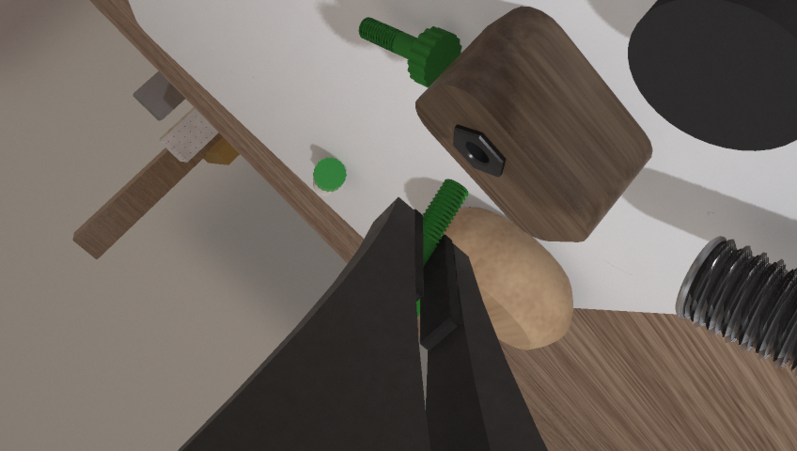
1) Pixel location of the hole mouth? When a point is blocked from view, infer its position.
[476, 153]
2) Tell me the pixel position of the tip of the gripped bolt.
[457, 186]
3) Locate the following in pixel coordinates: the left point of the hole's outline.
[465, 143]
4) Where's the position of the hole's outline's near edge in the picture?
[480, 149]
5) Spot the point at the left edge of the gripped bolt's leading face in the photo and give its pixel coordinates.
[445, 179]
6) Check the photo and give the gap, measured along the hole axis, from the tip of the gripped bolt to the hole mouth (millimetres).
10.1 mm
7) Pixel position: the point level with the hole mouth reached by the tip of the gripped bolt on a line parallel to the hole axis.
[487, 152]
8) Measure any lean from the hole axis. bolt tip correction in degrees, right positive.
9
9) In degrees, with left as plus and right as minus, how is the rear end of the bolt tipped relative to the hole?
-9°
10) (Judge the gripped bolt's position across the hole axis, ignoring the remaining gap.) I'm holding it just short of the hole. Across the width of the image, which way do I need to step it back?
To the left.
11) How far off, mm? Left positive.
-1.6 mm
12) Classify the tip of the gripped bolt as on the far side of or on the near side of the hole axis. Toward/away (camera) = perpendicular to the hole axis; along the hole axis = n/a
near side
